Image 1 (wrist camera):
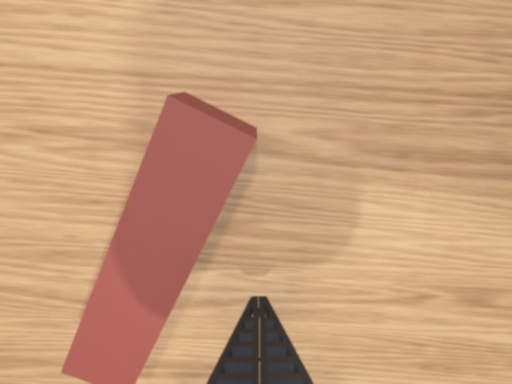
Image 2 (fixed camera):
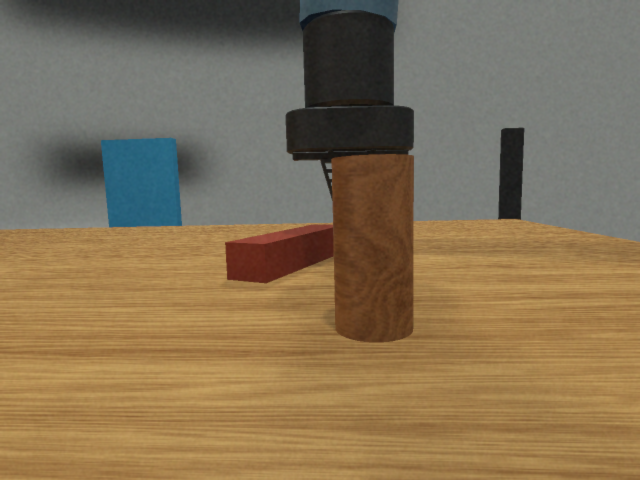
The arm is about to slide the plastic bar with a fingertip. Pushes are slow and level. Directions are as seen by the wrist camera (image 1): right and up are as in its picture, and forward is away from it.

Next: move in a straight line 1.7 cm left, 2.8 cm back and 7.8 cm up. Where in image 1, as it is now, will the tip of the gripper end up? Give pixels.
[218, 139]

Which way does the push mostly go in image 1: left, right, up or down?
up

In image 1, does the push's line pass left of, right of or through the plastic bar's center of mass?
Right of it

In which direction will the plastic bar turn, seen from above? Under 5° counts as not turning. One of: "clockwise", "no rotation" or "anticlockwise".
anticlockwise
